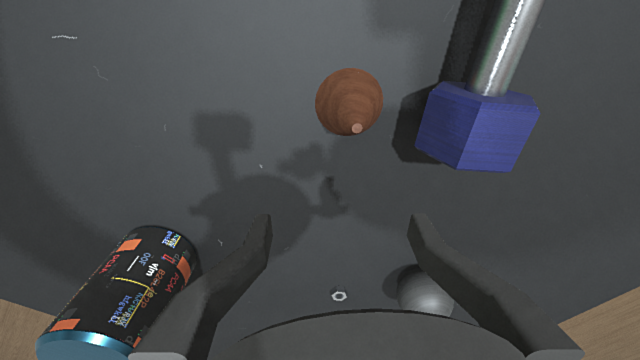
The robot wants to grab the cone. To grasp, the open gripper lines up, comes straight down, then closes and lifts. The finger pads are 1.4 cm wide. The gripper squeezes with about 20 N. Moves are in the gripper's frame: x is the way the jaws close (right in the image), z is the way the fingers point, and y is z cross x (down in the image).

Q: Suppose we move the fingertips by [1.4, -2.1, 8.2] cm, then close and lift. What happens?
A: It's held firmly, and lifts cleanly.

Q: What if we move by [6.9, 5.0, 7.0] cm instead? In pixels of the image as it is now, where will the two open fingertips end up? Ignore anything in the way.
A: [381, 213] and [461, 213]

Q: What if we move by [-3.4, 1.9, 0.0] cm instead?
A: [204, 256] and [331, 256]

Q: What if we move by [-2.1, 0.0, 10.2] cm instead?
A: [263, 136] and [343, 136]

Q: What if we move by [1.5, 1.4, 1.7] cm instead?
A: [307, 225] and [422, 224]
